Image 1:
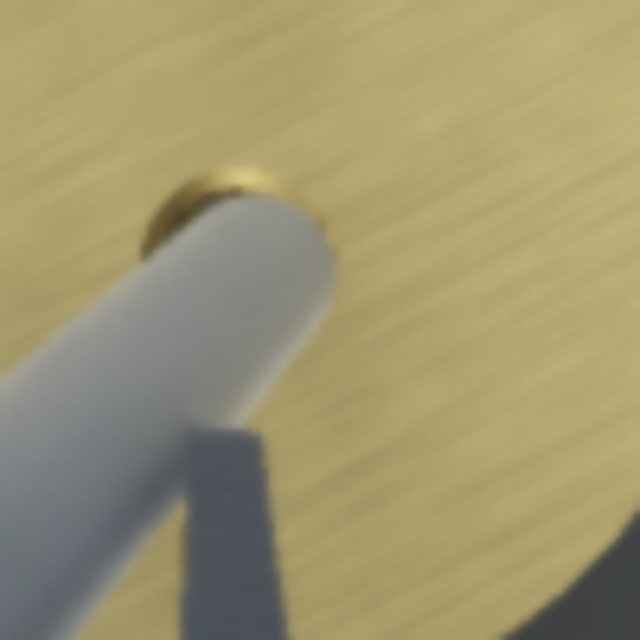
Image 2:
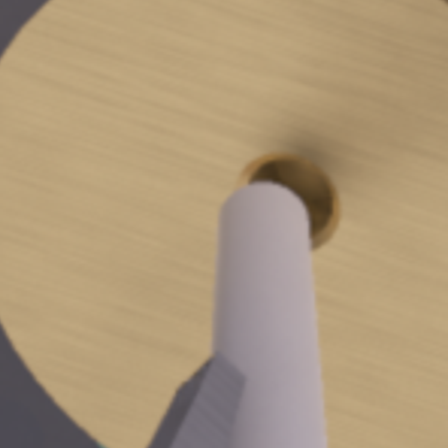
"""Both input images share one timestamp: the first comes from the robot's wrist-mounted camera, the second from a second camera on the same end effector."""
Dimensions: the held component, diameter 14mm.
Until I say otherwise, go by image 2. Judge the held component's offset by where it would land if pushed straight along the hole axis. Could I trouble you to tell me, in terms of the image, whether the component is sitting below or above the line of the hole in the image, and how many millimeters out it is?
Above, 1.4 mm
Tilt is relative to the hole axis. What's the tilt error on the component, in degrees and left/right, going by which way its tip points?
17.4° left
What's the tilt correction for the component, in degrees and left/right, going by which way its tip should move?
17.4° right
